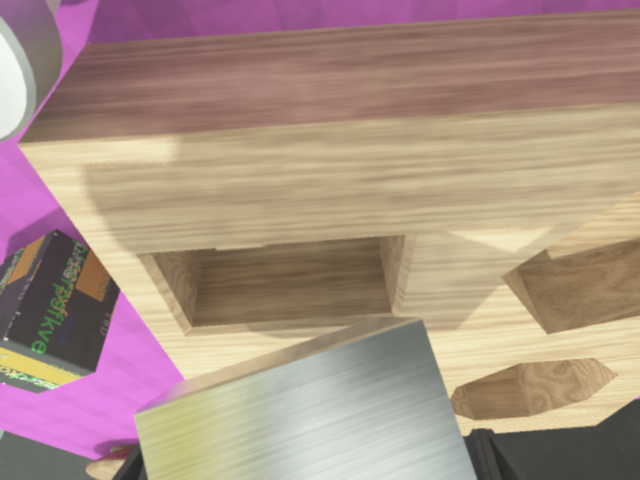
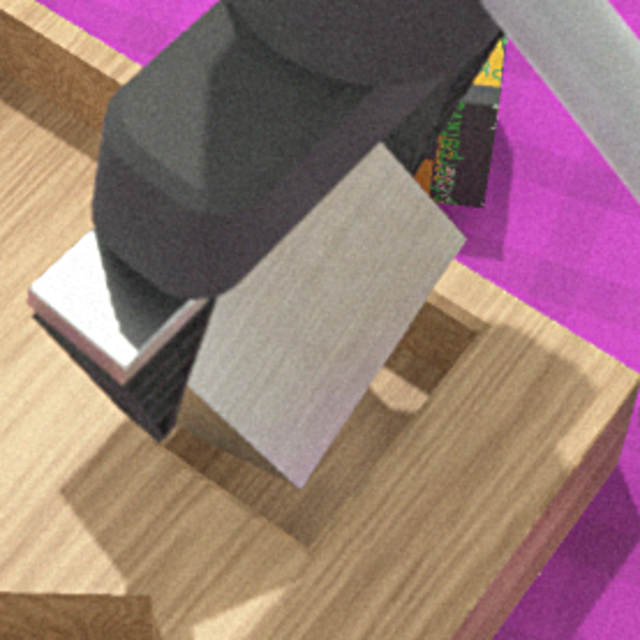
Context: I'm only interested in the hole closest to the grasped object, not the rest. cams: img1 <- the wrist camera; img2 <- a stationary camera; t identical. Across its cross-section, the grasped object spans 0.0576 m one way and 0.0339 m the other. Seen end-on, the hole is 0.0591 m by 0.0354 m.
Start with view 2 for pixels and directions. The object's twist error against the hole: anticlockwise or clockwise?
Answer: The twist error is clockwise.
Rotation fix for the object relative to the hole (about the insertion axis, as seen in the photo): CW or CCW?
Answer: CCW
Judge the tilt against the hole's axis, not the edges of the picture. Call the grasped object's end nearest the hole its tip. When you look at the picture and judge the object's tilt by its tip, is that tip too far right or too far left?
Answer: The tip is too far right.
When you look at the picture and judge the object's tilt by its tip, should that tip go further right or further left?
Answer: The tip should go further left.
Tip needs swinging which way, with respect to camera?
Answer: Away from the camera.
